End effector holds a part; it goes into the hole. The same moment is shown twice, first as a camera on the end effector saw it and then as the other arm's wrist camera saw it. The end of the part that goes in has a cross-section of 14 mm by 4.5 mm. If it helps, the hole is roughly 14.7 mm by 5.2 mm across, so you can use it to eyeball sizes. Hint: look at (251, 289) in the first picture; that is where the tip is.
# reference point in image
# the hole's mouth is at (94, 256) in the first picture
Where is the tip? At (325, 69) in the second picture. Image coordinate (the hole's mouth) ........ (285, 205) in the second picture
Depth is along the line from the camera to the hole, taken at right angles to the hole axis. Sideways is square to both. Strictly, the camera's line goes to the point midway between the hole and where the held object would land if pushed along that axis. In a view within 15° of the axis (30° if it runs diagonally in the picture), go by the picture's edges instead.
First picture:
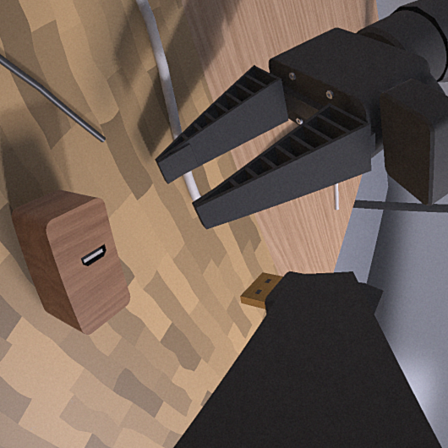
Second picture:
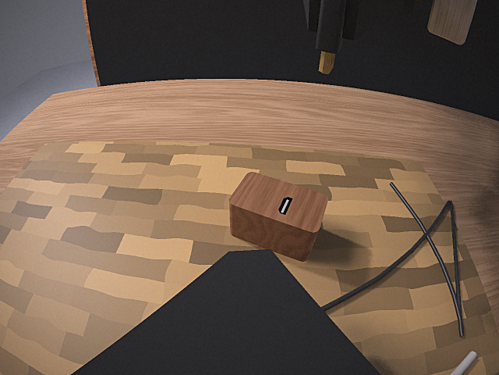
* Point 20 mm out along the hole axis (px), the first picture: (125, 266)
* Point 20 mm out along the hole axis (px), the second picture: (289, 179)
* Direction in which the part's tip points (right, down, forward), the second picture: [-0.04, 0.75, 0.66]
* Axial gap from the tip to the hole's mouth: 81.2 mm
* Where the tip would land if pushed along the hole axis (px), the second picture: (298, 205)
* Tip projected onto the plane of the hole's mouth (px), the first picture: (84, 244)
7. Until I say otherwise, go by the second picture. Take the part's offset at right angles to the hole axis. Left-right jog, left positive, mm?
7.6 mm
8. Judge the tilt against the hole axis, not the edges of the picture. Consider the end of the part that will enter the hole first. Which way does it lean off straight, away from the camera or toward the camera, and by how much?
Toward the camera, 2°
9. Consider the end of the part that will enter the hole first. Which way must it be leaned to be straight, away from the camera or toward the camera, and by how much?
Away from the camera, 2°
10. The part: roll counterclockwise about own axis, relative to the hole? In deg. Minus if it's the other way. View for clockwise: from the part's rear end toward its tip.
0
